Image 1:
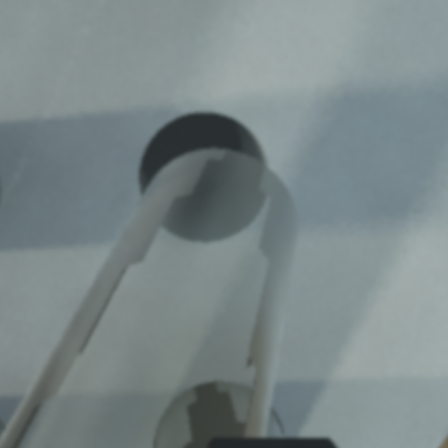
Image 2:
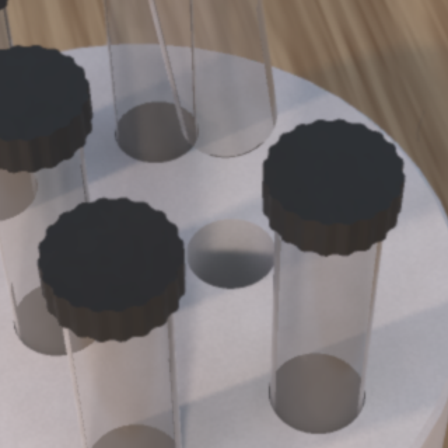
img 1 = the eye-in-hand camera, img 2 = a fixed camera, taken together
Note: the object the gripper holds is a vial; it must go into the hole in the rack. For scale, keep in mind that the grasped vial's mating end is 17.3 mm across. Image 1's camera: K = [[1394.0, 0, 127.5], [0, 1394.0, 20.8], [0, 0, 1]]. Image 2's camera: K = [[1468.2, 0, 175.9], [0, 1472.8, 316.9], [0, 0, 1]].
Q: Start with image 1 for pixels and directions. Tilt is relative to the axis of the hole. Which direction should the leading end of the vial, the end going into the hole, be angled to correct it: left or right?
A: left
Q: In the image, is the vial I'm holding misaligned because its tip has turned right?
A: Yes
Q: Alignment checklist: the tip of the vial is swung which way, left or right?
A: right
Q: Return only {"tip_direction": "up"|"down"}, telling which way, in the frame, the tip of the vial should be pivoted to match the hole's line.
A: {"tip_direction": "down"}
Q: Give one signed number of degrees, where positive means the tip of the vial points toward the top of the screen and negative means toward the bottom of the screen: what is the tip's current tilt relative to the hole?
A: 9
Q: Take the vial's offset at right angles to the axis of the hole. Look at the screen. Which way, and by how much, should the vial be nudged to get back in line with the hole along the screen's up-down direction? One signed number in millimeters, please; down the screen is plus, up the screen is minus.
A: -0.9 mm
